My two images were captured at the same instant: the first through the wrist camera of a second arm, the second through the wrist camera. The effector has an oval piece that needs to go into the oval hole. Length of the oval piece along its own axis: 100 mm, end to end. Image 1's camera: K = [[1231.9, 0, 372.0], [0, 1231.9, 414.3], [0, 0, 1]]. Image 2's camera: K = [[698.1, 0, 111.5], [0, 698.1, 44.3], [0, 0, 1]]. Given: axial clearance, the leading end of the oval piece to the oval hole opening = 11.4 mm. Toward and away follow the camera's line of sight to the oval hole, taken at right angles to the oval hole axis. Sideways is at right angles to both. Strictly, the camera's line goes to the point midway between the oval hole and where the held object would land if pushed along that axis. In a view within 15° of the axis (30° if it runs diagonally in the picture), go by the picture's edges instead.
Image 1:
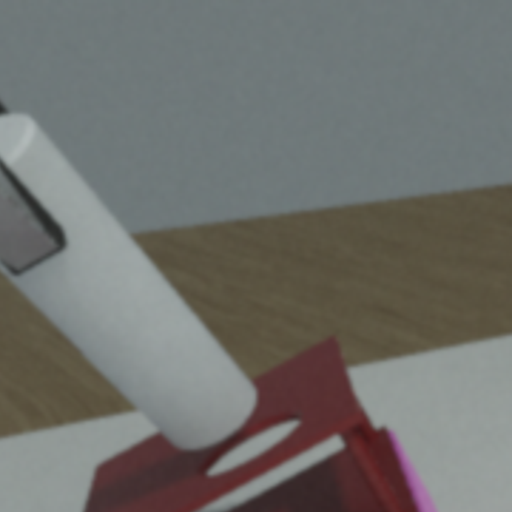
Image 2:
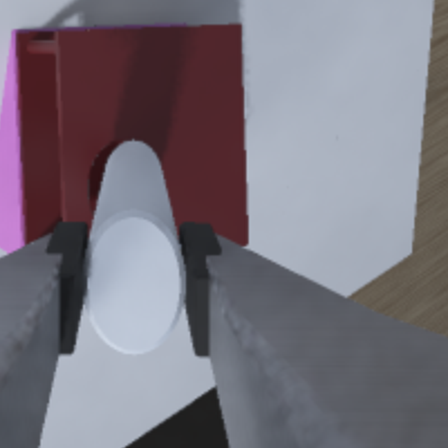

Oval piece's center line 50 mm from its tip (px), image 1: (111, 302)
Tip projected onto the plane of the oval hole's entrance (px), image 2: (115, 174)
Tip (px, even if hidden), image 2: (133, 180)
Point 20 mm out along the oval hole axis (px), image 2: (151, 197)
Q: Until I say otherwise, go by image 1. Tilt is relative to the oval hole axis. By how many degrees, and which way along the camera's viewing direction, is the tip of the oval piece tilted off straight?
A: 31° away from the camera
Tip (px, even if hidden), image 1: (213, 416)
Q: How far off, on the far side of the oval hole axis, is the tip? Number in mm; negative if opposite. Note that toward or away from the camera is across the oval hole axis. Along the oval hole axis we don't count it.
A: -0.5
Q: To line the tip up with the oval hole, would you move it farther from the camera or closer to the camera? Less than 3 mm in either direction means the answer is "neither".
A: neither
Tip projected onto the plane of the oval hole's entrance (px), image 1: (236, 451)
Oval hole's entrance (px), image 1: (249, 442)
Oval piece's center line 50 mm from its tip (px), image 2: (133, 217)
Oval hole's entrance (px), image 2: (119, 186)
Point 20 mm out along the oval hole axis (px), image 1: (211, 379)
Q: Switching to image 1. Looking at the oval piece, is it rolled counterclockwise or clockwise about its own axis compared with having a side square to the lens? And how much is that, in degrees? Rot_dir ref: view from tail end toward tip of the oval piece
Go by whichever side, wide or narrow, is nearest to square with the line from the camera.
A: Clockwise, 18°
